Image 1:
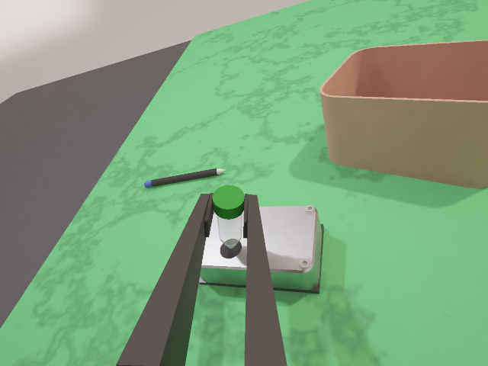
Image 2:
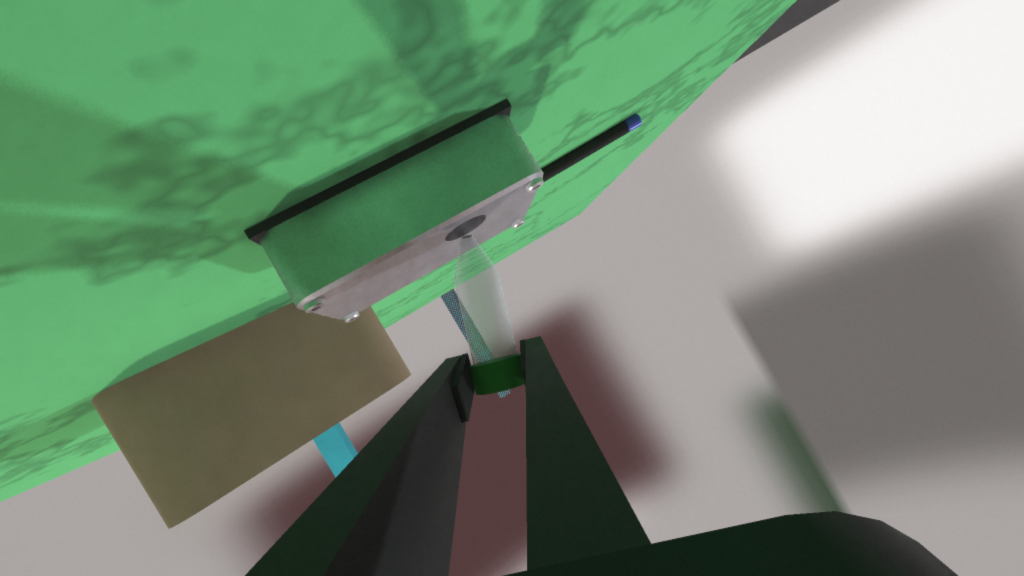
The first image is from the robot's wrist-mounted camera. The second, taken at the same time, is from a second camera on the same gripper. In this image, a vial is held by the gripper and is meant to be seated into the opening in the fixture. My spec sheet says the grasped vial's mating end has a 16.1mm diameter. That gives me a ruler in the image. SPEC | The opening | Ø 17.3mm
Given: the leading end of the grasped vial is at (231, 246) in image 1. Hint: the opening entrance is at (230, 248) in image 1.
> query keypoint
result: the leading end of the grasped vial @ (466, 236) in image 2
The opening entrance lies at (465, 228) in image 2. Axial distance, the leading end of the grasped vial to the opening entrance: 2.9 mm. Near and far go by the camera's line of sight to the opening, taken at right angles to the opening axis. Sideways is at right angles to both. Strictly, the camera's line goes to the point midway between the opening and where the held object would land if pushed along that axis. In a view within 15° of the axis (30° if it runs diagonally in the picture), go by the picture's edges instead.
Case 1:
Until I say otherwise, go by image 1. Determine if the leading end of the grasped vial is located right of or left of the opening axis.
right
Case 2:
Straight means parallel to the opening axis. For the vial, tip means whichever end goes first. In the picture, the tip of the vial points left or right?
left
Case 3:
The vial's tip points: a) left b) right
a
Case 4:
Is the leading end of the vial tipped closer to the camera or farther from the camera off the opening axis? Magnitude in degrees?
10 degrees farther
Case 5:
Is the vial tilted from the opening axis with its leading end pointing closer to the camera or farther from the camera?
farther
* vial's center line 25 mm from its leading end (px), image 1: (230, 226)
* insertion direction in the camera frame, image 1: [0.30, 0.68, 0.67]
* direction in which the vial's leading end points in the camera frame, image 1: [0.00, 0.69, 0.72]
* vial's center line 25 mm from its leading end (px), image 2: (482, 303)
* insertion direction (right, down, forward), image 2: [-0.52, -0.85, 0.07]
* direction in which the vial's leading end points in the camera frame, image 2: [-0.24, -0.97, 0.09]
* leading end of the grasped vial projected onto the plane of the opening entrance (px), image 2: (462, 230)
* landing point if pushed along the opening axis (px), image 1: (232, 248)
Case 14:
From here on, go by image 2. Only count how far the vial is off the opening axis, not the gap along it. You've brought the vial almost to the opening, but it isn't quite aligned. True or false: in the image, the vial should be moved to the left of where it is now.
False
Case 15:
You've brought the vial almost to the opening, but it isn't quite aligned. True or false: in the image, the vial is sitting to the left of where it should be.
True
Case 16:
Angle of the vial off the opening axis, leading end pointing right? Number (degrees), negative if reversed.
+18
